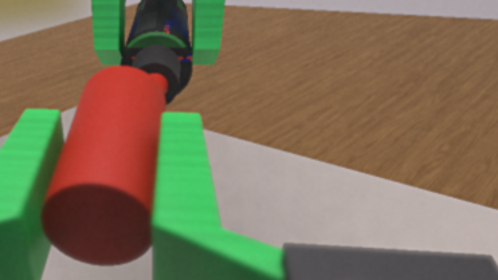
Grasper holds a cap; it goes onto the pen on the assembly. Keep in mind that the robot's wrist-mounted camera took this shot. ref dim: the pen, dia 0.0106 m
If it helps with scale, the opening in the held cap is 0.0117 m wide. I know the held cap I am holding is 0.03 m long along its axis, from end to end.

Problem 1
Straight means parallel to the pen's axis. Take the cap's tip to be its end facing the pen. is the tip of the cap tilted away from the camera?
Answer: no
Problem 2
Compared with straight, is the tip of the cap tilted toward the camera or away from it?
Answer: The tip is tilted 10° toward the camera.
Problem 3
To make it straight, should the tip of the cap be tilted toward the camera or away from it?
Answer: The tip should be tilted 10° away from the camera.
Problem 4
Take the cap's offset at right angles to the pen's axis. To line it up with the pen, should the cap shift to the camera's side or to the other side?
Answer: the other side
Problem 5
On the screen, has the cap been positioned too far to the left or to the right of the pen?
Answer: It has been positioned too far to the left.
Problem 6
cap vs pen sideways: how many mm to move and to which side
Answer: 5.2 mm, right
